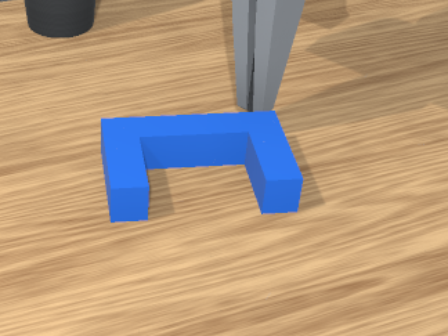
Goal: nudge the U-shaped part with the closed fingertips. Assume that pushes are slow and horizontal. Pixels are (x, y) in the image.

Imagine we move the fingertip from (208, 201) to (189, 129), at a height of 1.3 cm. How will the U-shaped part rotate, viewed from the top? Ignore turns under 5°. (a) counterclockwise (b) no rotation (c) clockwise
b
